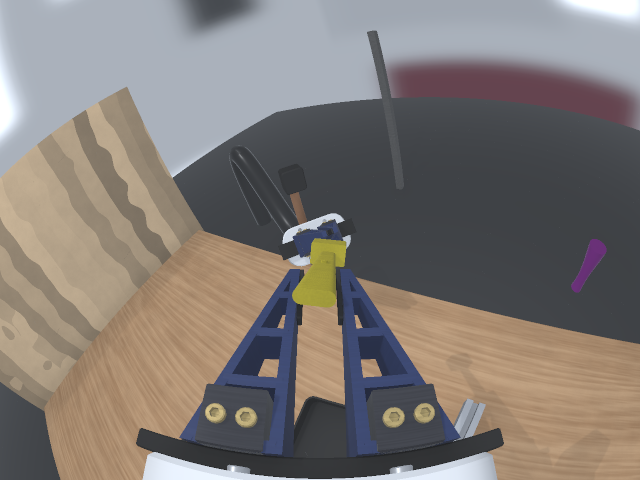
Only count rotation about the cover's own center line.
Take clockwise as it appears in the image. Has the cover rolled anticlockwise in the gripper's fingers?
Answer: No
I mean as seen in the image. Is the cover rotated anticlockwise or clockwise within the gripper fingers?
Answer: Clockwise
